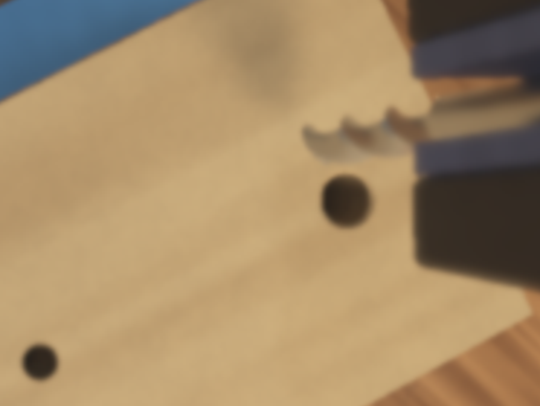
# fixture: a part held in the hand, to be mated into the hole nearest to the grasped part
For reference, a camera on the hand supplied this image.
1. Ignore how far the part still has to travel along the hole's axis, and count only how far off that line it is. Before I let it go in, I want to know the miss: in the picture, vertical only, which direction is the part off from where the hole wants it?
Up

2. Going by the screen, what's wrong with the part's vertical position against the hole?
It's high

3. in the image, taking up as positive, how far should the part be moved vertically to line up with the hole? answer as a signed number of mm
-4.8 mm

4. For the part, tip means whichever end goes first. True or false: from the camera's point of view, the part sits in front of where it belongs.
True

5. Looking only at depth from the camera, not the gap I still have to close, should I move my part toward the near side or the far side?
Toward the far side.
